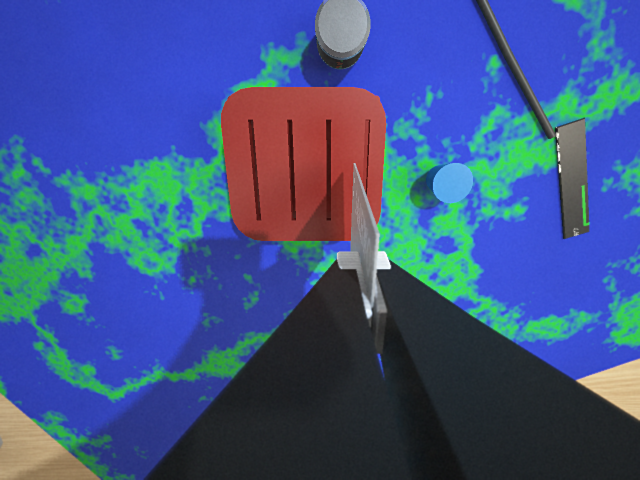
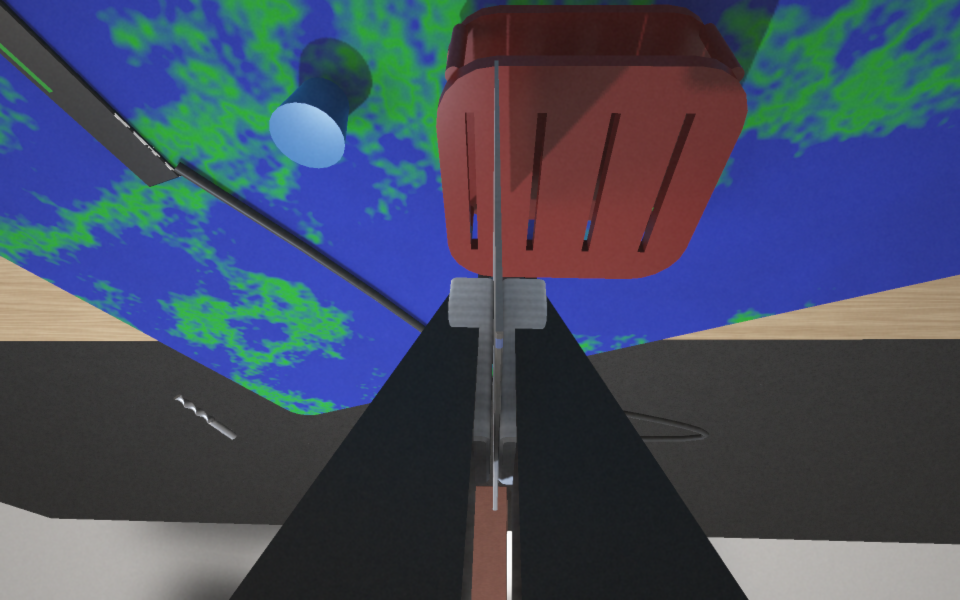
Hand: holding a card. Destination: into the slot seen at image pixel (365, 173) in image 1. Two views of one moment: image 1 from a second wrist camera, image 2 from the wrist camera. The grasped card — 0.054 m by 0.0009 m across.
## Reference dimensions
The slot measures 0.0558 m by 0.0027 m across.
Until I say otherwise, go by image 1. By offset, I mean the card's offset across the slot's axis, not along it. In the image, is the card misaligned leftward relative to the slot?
Yes

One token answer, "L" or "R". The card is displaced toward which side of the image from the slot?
L

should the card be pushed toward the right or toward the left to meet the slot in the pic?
toward the right

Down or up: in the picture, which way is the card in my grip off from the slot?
down

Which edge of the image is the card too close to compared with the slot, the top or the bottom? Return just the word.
bottom

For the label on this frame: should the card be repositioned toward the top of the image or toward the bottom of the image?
Top

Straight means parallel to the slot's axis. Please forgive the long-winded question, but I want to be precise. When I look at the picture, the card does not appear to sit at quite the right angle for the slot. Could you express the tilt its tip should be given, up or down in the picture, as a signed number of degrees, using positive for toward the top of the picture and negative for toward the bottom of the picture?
-6°
